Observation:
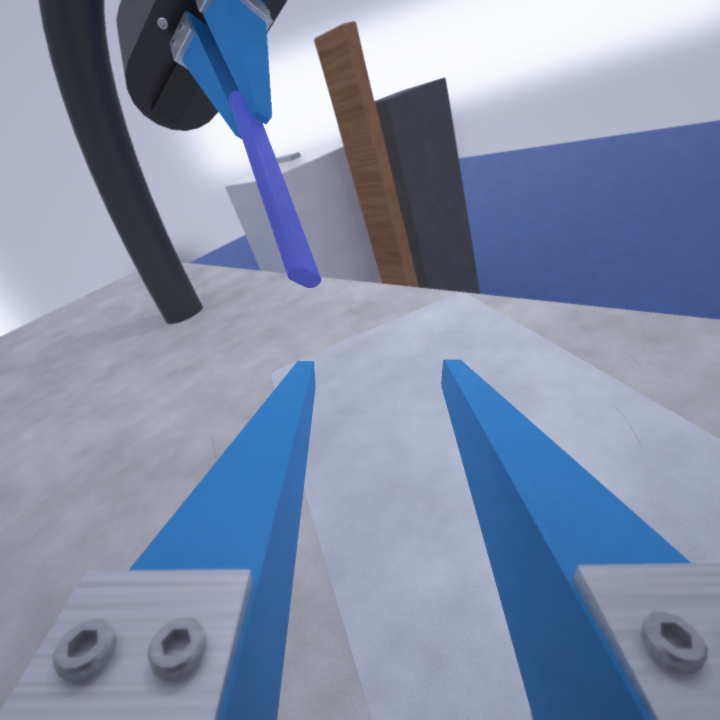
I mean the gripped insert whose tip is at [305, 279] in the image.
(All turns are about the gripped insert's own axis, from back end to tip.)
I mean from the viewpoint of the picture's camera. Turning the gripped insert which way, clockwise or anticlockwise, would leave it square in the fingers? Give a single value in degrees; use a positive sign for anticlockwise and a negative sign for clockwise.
8
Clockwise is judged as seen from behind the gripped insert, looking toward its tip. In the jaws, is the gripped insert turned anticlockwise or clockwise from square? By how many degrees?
Anticlockwise, 8°
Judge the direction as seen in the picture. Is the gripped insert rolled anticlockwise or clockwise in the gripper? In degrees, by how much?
Clockwise, 8°
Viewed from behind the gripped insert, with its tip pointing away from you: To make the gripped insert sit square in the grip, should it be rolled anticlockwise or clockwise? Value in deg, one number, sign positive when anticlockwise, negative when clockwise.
-8
